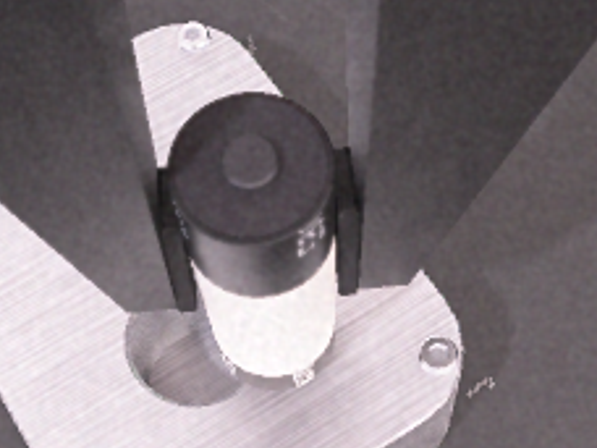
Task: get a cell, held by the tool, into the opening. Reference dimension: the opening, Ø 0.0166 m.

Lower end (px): (275, 333)
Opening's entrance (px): (196, 337)
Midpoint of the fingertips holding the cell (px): (265, 273)
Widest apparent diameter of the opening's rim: 136 px
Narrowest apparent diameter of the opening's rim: 124 px
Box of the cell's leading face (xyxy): [217, 277, 335, 391]
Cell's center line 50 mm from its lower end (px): (250, 165)
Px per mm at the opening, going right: 8.2
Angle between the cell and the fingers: 9°
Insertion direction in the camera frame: [0.08, 0.48, 0.88]
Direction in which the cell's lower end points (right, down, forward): [0.08, 0.37, 0.93]
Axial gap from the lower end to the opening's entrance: 1 mm
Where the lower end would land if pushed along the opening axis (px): (276, 336)
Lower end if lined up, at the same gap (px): (196, 334)

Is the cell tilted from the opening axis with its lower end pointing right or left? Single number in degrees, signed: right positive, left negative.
1

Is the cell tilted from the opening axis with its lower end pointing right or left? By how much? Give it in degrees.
Right, 1°

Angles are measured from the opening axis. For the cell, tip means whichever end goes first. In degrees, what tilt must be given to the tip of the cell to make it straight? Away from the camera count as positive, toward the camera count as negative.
-7°

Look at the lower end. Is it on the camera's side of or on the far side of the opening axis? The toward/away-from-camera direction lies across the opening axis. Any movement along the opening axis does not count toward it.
Camera's side

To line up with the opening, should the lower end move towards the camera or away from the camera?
Away
